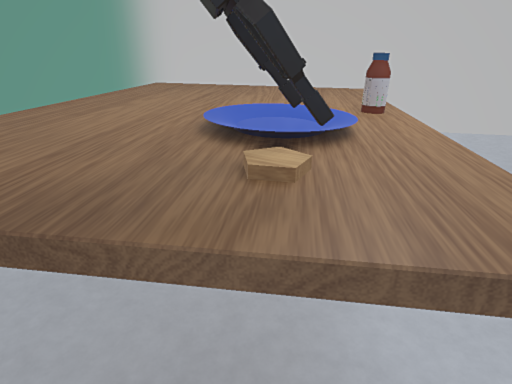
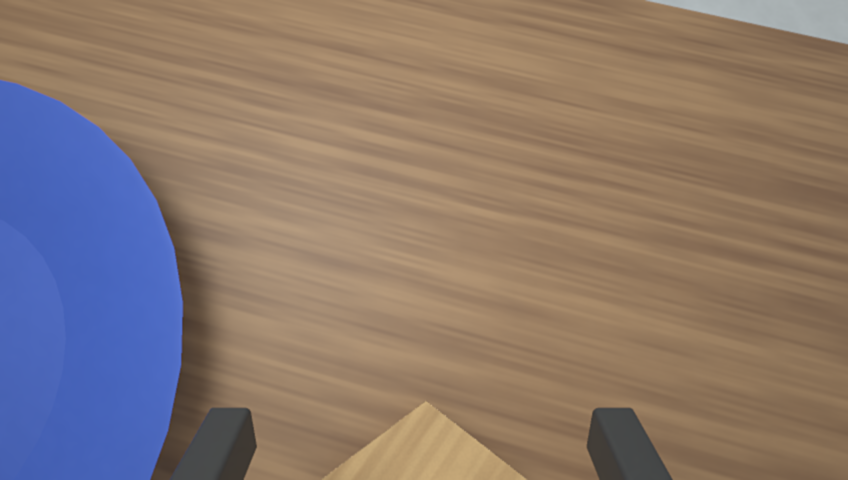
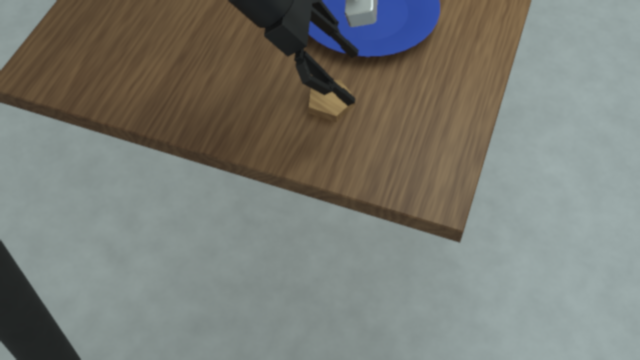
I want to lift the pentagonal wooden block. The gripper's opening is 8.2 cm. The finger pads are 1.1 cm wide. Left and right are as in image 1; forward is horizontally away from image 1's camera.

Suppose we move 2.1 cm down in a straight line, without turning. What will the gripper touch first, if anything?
Nothing
